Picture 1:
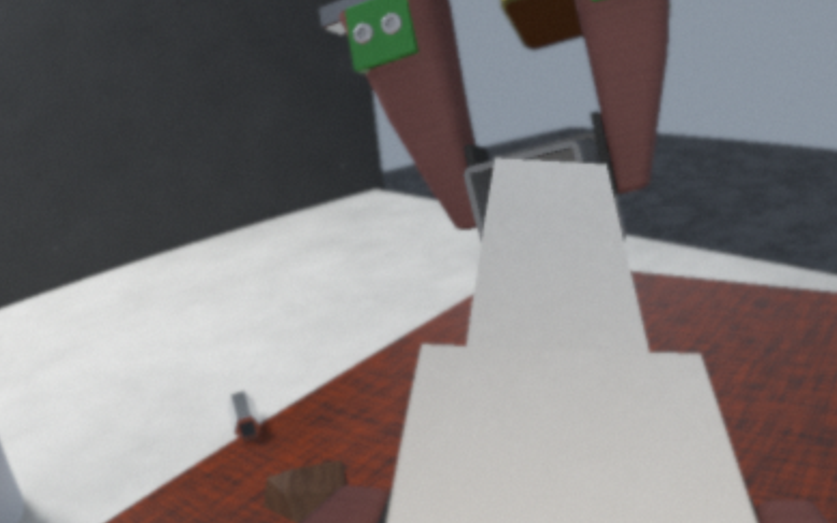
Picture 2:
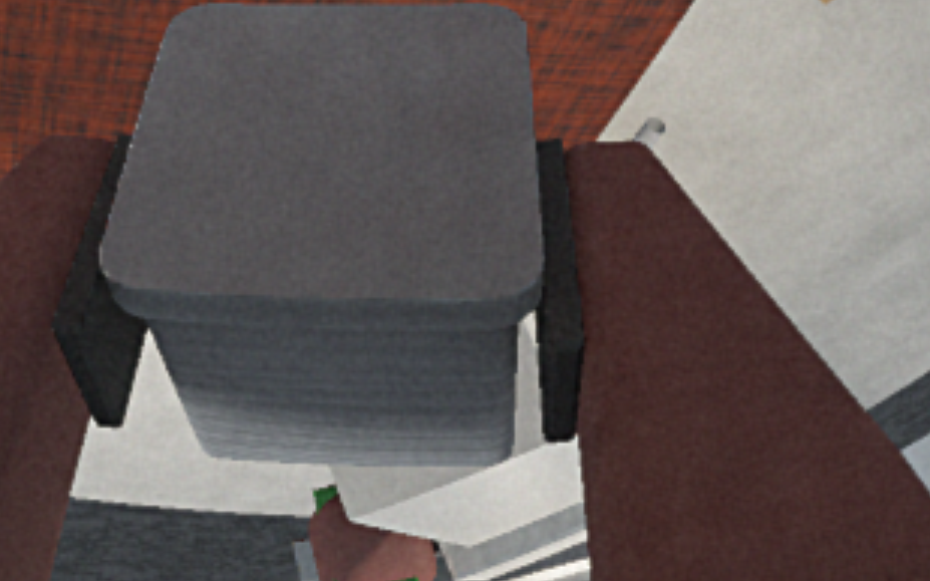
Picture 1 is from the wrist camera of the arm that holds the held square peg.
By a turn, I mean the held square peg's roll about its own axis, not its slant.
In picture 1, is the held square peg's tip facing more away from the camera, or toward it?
Away
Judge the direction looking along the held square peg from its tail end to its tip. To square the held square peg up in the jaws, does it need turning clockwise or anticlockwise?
Anticlockwise
